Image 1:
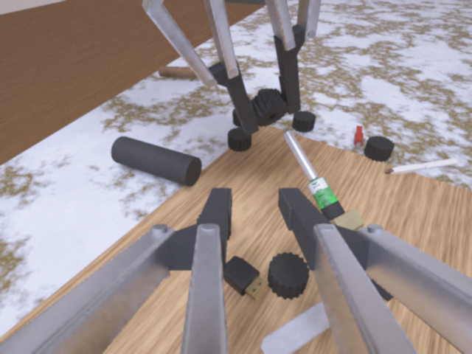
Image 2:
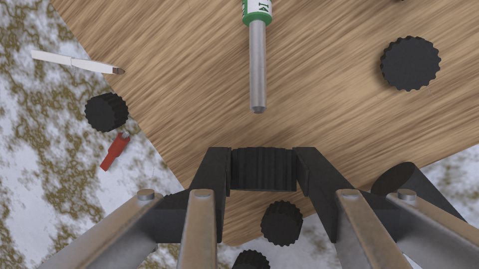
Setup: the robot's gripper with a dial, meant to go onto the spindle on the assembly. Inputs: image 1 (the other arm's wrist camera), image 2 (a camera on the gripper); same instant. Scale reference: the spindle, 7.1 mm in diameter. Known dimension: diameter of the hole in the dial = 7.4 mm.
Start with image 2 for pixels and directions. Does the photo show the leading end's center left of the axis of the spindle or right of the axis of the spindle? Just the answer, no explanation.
right

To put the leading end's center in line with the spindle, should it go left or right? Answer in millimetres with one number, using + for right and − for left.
-2.0

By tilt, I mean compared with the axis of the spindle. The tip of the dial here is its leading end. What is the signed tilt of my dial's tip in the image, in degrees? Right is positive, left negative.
2°

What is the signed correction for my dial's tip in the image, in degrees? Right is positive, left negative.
-2°

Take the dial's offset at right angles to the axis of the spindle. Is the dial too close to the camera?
No.
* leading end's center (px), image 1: (272, 116)
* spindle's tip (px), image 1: (286, 131)
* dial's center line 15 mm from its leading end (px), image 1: (264, 100)
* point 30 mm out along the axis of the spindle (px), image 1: (266, 98)
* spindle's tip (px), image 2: (258, 112)
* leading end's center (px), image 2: (263, 151)
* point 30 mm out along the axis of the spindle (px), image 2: (259, 185)
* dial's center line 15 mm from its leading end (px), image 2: (262, 188)
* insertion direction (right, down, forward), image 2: [0.00, -0.98, 0.21]
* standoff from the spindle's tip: 16.0 mm
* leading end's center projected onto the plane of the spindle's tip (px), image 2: (263, 114)
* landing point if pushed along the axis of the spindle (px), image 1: (283, 134)

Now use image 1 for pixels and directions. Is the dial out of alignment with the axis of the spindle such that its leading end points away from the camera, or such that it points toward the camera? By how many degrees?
toward, 1 degree
